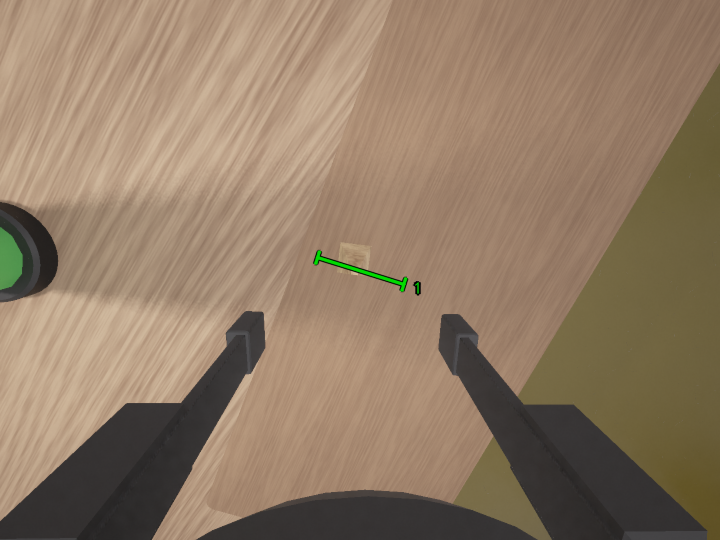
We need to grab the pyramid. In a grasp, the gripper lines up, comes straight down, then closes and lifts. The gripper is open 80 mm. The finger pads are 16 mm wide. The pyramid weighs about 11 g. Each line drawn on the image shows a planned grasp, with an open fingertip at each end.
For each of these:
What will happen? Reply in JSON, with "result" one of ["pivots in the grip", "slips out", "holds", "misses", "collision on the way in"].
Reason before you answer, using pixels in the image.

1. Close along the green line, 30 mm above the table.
Open fingertips: (317, 257) and (403, 284)
Way in: clear.
The fingers overlap it by 18 mm from their tips.
Width at the pads: 15 mm
Once gripped, the pads press on it about 15° from head-on.
Weight: about 11 g
Center of mass: (354, 262), 1 mm horizontally from the middle of where it's gripped
The pads can hold that.
Answer: {"result": "holds"}
